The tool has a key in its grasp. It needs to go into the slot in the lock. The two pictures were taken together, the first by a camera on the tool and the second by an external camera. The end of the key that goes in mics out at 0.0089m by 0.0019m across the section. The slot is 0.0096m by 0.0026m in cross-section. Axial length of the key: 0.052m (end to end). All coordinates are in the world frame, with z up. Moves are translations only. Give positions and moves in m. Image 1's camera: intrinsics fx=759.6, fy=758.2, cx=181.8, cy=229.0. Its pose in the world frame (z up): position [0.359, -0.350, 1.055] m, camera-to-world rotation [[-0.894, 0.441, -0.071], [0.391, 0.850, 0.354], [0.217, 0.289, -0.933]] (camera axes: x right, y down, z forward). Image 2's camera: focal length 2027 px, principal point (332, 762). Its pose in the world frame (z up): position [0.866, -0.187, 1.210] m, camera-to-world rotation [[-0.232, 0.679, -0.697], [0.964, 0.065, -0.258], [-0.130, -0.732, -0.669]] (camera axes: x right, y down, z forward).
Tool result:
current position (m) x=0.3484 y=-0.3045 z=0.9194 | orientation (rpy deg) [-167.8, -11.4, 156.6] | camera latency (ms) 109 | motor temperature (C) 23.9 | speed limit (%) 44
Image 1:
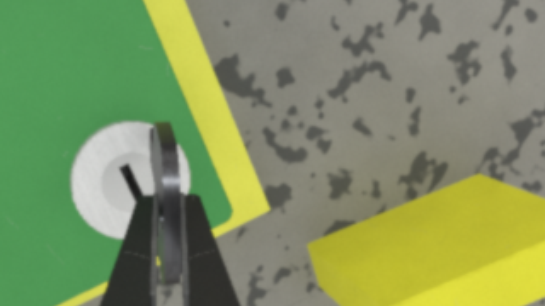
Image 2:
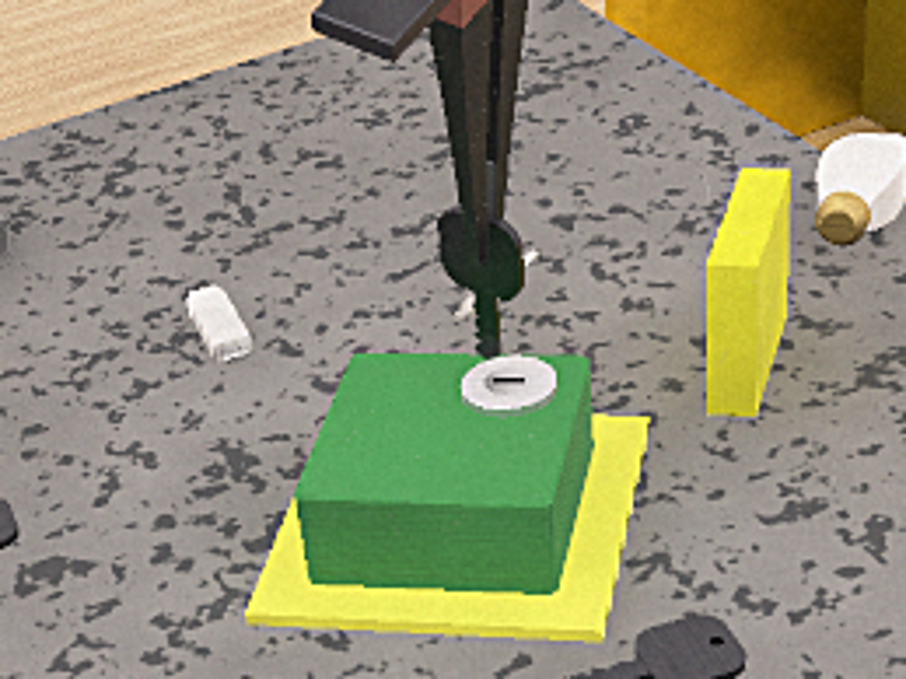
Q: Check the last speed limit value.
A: 44%
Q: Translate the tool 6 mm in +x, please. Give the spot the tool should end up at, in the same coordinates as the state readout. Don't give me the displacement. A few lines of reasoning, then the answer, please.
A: Now at x=0.3484 y=-0.3045 z=0.9194
Move by x=0.0060 y=0.0000 z=0.0000
x: 0.3484 + 0.0060 = 0.3544
y: -0.3045 + 0.0000 = -0.3045
z: 0.9194 + 0.0000 = 0.9194
Final answer: x=0.3544 y=-0.3045 z=0.9194
